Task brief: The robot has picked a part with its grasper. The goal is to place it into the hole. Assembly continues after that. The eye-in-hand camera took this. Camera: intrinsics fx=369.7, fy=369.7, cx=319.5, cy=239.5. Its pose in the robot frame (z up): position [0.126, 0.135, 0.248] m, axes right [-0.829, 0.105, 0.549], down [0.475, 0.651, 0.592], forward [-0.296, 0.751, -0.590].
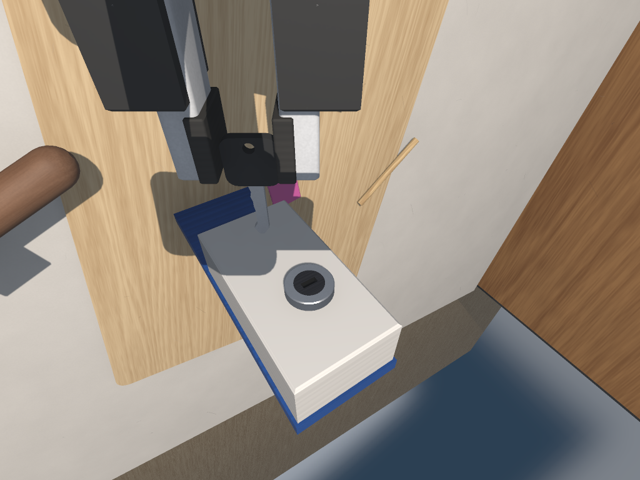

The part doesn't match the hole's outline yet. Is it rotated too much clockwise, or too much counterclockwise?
It's rotated too much clockwise.

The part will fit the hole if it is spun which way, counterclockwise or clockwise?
counterclockwise

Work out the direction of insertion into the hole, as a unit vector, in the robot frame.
[0.13, 0.99, 0.00]

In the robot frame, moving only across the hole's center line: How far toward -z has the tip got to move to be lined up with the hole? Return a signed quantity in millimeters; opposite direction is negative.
-28

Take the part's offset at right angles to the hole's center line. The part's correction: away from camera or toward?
Toward the camera.

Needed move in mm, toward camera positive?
23 mm

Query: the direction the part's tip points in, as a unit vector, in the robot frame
[0.12, 0.99, -0.01]

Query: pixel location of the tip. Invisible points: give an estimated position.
(262, 231)

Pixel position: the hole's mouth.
(309, 282)

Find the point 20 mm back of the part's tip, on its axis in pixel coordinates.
(256, 192)

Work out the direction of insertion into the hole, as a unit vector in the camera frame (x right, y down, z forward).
[0.00, 0.71, 0.71]

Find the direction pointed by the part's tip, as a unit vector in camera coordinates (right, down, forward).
[0.00, 0.69, 0.72]

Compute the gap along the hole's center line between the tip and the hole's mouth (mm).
7

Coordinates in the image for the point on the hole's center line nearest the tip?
(308, 270)

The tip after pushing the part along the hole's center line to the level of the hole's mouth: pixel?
(264, 243)

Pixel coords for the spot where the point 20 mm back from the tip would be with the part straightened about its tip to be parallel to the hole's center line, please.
(256, 191)
